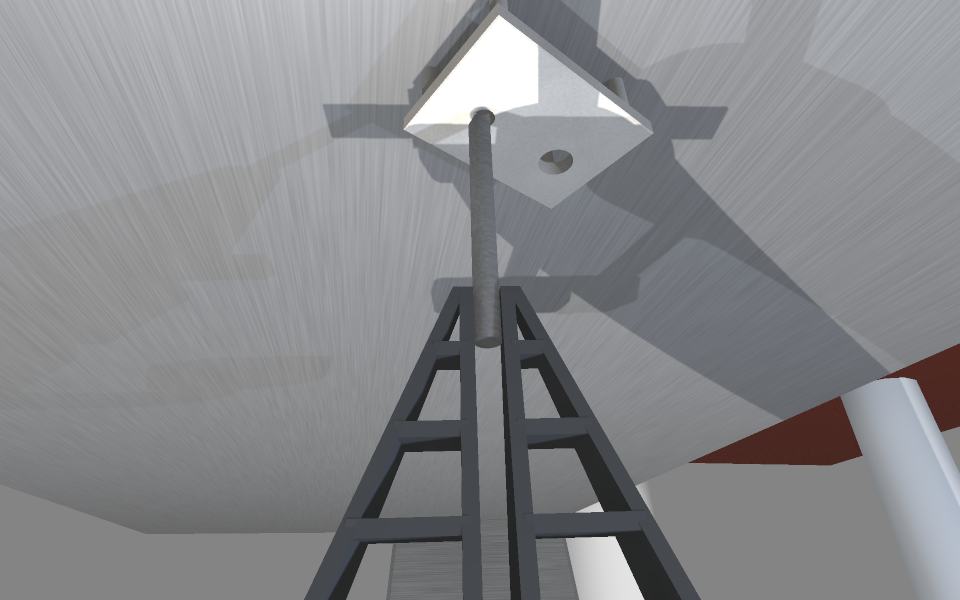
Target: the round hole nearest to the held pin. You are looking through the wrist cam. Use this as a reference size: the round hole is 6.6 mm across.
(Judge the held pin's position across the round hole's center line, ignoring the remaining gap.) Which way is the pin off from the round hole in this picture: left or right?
left

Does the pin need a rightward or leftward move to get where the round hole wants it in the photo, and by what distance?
Rightward, 1.4 mm

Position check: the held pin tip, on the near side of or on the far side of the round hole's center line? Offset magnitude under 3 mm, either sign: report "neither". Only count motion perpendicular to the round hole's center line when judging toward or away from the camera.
neither

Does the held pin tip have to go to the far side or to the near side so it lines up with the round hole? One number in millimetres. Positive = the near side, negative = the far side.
-2.0
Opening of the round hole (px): (483, 118)
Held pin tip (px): (479, 117)
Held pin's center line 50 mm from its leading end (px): (484, 261)
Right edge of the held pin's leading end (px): (484, 117)
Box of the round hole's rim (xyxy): [472, 109, 495, 127]
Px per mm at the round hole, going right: 3.4
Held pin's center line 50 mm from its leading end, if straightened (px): (484, 261)
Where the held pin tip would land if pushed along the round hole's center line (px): (478, 113)
